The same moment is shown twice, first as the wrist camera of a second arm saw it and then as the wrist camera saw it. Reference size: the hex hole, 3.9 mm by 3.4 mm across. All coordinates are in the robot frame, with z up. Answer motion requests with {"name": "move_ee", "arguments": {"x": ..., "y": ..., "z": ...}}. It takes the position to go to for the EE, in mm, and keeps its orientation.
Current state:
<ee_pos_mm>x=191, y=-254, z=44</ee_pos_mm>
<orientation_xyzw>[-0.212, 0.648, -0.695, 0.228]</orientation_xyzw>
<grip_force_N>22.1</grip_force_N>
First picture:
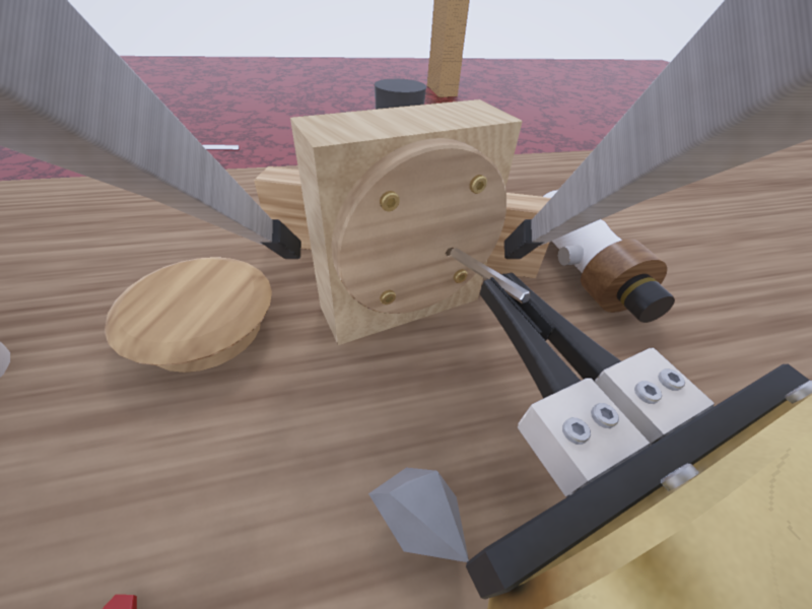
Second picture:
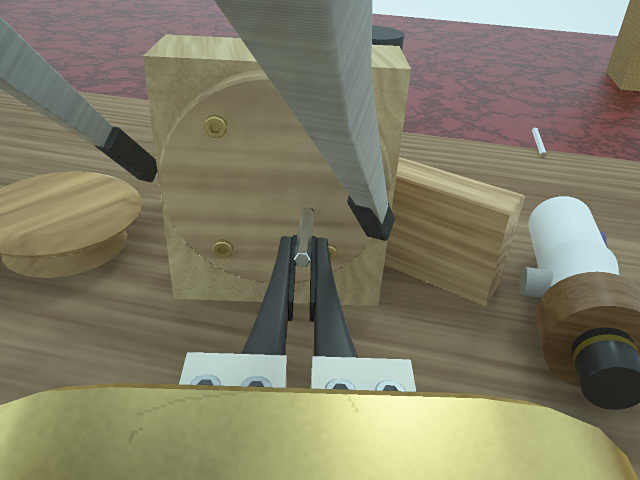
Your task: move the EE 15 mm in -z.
{"name": "move_ee", "arguments": {"x": 191, "y": -254, "z": 29}}
